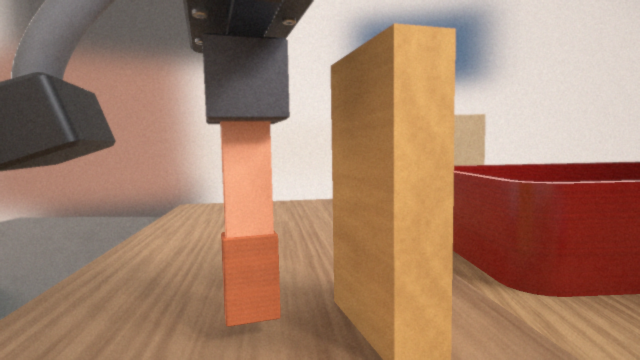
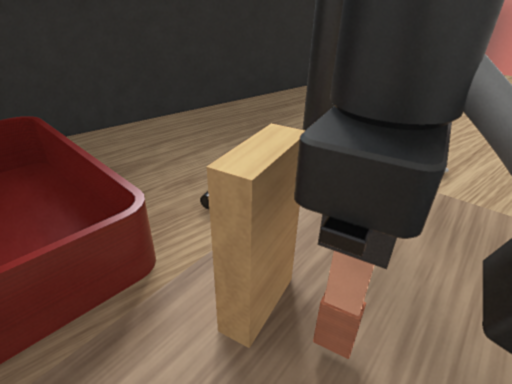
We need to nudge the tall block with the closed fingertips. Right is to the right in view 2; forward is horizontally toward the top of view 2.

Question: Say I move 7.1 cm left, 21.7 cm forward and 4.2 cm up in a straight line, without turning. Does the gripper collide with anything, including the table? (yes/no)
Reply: yes
